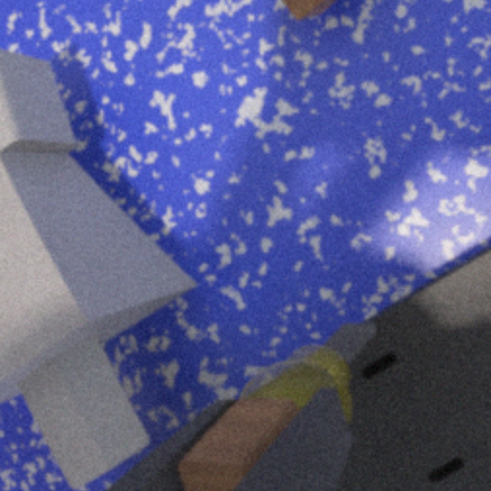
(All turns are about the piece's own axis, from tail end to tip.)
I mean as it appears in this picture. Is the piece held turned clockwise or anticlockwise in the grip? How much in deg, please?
6 degrees clockwise
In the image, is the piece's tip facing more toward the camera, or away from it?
away
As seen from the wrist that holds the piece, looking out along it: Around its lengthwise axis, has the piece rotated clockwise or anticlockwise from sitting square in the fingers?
clockwise
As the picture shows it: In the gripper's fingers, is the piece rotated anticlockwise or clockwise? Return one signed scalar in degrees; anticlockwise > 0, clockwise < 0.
-6
